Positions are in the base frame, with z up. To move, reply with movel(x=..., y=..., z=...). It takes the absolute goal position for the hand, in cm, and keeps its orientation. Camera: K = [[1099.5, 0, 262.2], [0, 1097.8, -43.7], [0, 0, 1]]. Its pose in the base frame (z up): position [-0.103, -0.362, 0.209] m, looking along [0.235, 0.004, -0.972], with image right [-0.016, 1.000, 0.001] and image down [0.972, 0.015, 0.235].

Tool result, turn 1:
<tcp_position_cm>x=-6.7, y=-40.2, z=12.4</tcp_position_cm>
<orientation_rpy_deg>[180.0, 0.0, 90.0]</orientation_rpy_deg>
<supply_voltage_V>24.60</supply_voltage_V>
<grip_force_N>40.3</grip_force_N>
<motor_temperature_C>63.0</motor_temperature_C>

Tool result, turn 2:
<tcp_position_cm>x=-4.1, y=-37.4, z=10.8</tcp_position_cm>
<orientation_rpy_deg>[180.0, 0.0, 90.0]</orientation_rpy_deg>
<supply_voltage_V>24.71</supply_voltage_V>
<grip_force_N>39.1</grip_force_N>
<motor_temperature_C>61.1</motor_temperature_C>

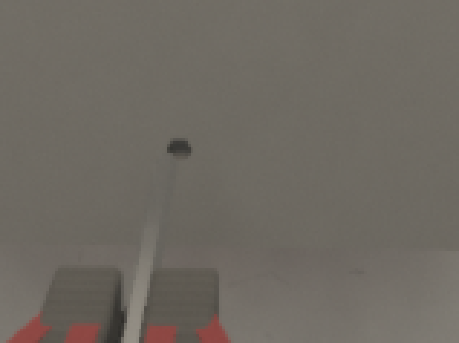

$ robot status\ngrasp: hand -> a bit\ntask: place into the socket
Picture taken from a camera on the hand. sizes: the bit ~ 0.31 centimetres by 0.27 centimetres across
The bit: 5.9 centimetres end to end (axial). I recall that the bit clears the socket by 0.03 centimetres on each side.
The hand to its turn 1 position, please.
movel(x=-6.7, y=-40.2, z=12.4)
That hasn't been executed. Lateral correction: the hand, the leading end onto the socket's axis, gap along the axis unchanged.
movel(x=-3.4, y=-37.4, z=10.8)
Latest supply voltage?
24.71 V
